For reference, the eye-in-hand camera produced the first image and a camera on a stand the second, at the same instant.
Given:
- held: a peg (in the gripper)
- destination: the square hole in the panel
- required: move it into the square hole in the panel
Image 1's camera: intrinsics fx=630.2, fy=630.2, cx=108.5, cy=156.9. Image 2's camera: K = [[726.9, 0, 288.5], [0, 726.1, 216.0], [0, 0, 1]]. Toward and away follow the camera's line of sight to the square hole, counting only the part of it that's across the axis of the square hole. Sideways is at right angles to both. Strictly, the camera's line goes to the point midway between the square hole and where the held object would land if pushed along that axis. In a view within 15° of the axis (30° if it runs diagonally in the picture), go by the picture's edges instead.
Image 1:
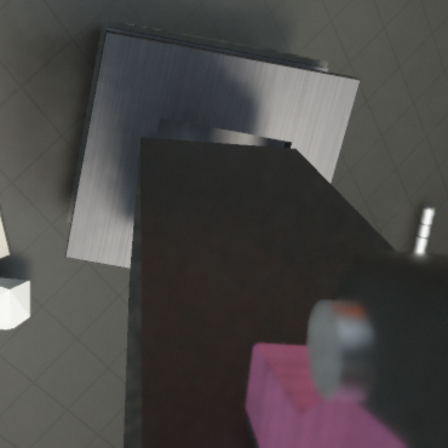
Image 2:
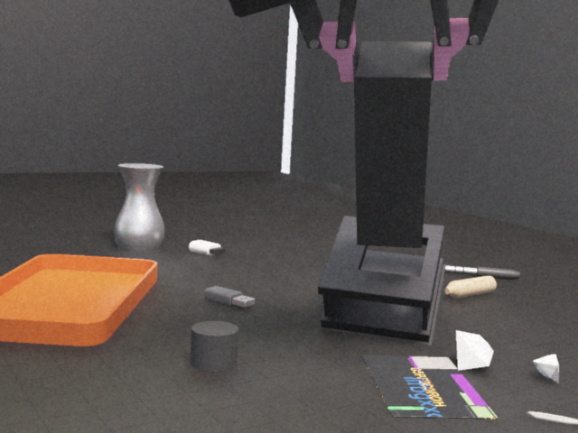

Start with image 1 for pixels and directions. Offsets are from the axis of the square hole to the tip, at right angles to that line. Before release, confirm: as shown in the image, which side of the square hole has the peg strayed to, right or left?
Left

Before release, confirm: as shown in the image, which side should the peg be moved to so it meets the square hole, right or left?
Right

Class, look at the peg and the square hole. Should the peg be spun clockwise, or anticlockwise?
clockwise

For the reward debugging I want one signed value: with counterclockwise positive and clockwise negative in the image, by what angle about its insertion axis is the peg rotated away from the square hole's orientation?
7°

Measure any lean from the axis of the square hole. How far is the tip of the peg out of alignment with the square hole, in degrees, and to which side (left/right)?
2 degrees, right

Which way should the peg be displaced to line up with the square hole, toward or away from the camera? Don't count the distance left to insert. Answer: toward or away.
away
